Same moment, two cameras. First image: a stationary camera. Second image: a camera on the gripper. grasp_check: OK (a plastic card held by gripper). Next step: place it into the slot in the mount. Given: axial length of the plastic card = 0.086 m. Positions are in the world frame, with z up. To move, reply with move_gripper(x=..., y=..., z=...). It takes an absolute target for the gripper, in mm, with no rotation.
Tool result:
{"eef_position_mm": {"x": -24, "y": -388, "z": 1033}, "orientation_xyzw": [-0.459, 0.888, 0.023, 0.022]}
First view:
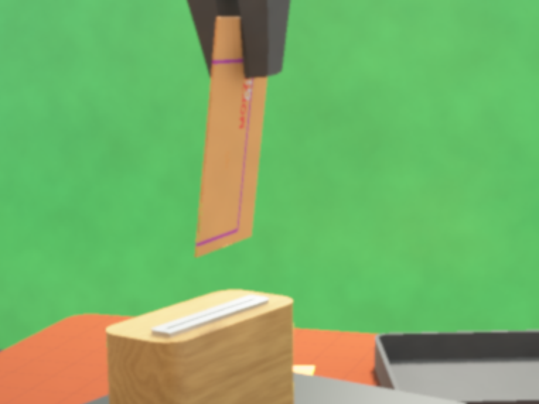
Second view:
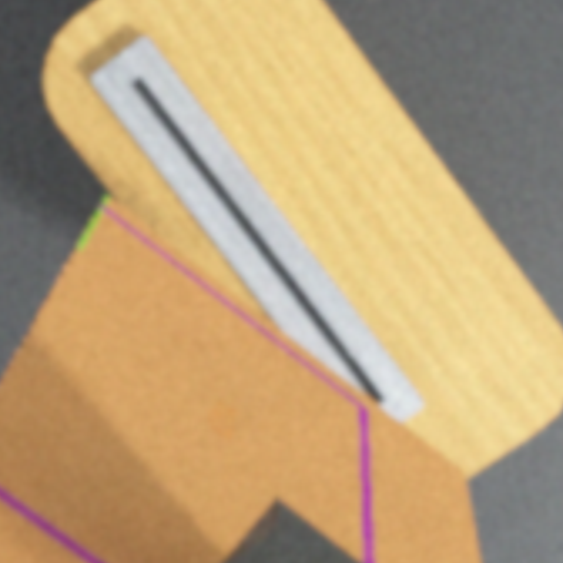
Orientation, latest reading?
[-0.459, 0.888, 0.023, 0.022]
